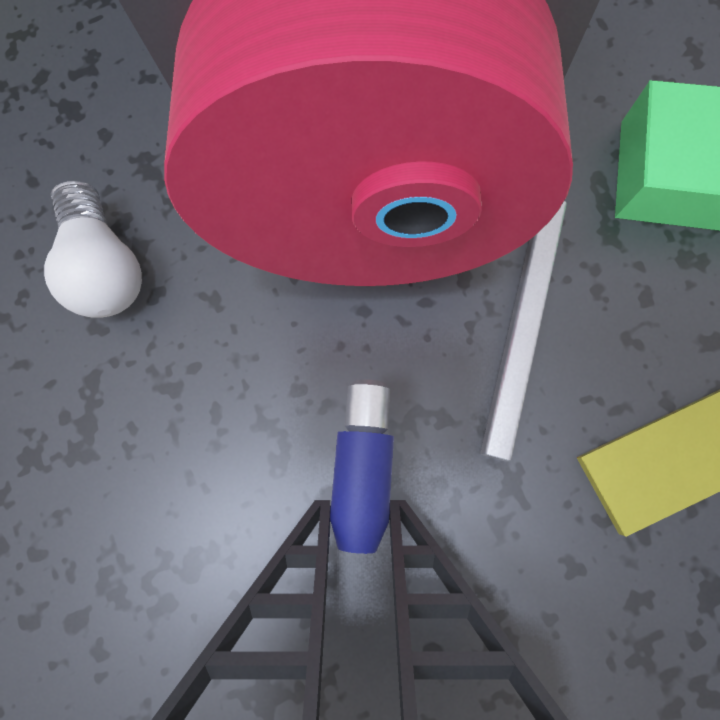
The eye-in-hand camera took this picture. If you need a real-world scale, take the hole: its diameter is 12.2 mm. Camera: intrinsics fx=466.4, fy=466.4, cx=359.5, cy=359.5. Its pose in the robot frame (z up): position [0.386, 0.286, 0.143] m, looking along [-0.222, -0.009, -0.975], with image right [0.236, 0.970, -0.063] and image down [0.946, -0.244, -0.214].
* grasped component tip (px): (369, 382)
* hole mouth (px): (415, 219)
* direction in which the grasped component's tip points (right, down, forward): [0.08, -0.97, 0.23]
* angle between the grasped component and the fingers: 42°
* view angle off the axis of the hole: 61°
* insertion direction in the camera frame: [0.00, -0.98, 0.21]
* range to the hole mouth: 9.3 cm
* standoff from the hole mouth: 24 mm
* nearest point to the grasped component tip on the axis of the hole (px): (418, 341)
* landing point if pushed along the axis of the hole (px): (369, 298)
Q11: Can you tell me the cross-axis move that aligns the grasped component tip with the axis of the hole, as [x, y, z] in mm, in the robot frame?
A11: [2.5, 10.4, 43.4]
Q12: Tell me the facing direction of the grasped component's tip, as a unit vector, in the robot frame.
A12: [-0.95, 0.31, -0.02]
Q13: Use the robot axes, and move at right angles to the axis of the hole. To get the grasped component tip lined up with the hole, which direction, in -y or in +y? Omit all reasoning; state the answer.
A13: +y
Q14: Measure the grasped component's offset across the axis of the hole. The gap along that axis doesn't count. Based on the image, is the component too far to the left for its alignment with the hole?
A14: Yes
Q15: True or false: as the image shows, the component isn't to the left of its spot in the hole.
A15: False
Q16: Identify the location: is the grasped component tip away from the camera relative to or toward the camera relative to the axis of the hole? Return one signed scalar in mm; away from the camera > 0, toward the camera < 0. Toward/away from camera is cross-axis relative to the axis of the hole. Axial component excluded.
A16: +43
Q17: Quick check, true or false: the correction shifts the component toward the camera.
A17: True
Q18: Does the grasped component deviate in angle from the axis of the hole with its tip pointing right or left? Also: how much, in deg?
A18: right, 4°
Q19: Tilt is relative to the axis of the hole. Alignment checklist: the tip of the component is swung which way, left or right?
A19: right
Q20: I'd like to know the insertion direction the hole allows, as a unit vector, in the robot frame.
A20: [-0.97, 0.24, 0.00]
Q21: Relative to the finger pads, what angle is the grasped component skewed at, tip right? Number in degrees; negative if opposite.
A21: +5
